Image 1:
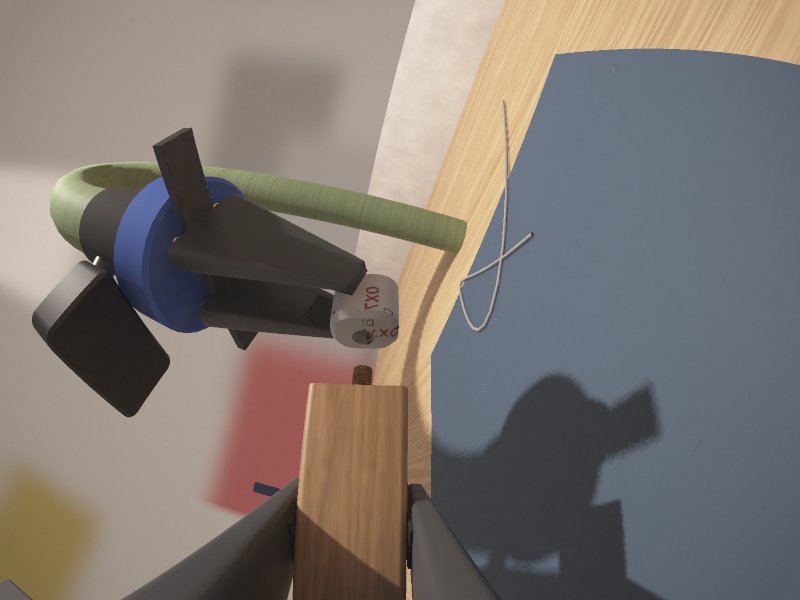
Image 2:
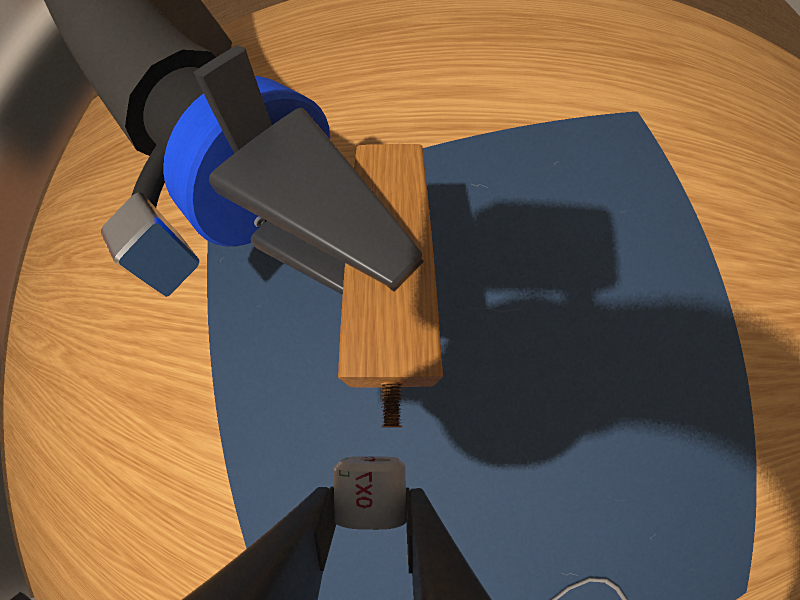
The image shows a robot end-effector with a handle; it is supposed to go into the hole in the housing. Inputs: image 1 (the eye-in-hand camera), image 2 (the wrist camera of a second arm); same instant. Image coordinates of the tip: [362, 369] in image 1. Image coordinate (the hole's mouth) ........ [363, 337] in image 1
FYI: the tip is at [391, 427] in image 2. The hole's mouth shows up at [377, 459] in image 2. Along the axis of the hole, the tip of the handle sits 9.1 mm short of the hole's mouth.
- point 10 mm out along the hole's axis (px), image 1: [361, 365]
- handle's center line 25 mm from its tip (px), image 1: [358, 447]
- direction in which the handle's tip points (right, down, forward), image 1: [-0.01, -0.73, 0.68]
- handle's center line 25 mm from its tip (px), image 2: [390, 338]
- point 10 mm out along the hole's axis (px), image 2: [376, 424]
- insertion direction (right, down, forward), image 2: [0.02, 0.94, -0.34]
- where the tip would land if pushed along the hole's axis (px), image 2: [392, 459]
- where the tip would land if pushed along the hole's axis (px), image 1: [364, 345]
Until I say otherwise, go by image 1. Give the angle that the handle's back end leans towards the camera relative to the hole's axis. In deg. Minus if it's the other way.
0
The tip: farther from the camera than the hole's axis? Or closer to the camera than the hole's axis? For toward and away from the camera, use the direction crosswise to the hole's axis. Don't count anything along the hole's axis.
farther
